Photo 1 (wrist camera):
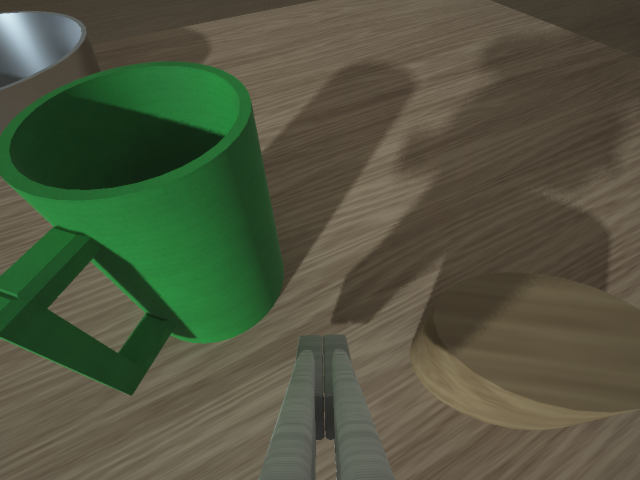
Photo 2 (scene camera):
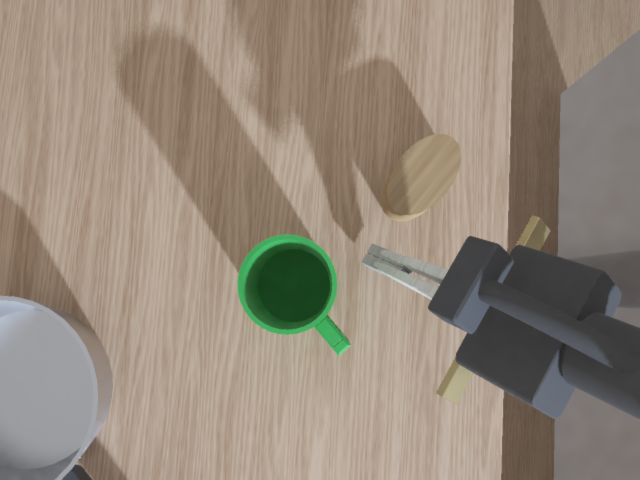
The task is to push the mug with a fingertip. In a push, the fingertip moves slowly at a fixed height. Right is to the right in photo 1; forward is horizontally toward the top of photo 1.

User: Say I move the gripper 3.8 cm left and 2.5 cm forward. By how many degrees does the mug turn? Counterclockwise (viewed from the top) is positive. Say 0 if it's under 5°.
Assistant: 0

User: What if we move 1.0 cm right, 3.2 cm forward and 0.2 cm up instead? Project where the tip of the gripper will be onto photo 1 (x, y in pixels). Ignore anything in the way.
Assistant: (344, 280)

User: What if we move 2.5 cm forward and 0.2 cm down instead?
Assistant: (322, 297)
